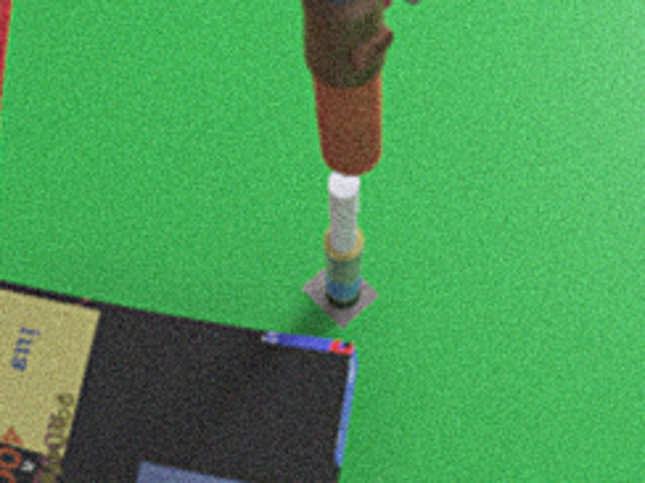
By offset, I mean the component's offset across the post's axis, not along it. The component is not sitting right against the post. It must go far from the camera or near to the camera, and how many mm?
Near to the camera, by 1.3 mm.
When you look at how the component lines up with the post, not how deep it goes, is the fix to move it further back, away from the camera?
No
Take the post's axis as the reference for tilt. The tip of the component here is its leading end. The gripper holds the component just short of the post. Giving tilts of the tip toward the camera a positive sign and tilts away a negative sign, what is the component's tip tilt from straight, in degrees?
+2°
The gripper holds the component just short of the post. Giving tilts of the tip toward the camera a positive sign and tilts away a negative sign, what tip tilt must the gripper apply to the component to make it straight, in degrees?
-2°
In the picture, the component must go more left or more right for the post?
More left
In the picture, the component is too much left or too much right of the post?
Too much right
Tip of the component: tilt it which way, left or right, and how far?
2° to the left
